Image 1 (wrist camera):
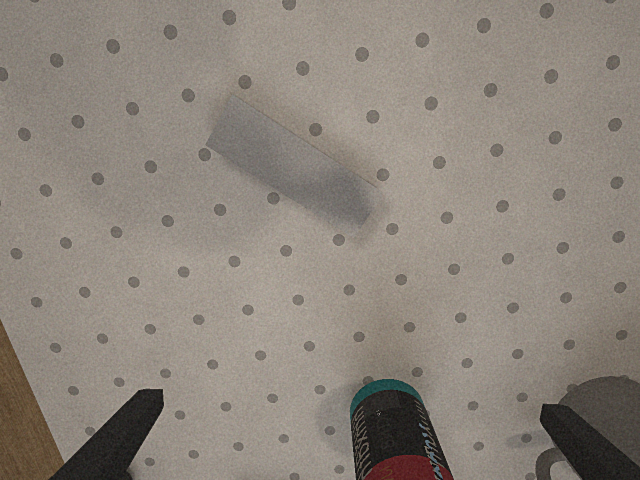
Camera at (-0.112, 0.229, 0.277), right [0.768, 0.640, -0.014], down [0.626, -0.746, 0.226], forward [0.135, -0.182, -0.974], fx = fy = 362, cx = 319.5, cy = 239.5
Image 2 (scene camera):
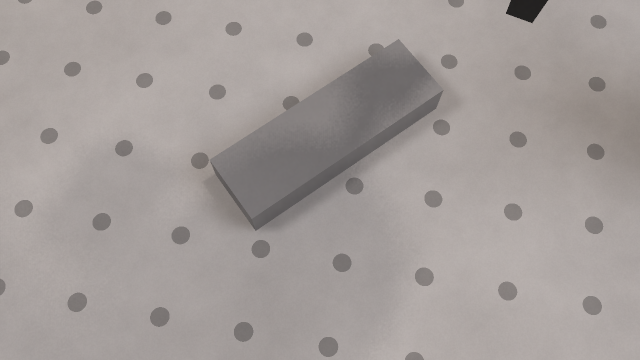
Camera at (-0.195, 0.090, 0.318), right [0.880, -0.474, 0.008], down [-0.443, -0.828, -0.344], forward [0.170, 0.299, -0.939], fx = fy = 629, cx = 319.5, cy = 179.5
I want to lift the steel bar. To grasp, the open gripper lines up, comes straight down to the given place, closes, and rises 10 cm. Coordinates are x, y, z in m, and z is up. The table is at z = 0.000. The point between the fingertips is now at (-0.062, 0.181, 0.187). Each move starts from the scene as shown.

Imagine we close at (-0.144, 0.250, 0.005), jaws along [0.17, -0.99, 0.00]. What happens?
A finger hits the steel bar on the way in.

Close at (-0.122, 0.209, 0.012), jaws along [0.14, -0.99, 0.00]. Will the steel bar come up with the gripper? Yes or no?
Yes

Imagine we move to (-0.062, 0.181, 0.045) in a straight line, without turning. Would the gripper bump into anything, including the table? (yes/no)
no
